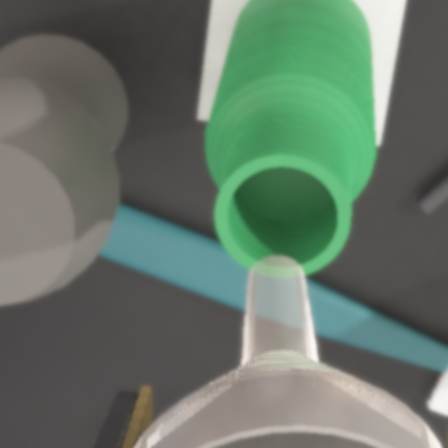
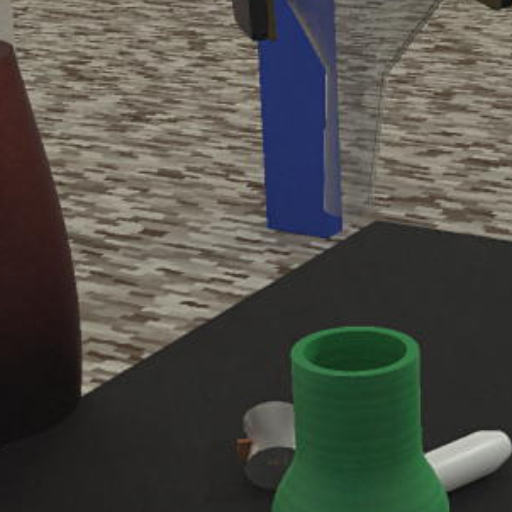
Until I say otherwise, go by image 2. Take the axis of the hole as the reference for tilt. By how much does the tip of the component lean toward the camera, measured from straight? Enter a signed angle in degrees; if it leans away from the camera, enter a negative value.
-3°
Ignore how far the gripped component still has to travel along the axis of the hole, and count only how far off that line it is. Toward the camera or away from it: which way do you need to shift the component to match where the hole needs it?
Toward
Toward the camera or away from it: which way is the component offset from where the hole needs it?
Away
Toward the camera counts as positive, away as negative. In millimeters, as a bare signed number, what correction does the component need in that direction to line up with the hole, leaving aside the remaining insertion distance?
2.2
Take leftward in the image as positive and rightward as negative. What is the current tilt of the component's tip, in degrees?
5°
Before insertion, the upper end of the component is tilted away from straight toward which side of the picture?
Right
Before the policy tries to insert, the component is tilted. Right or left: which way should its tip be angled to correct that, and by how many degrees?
Right, 5 degrees
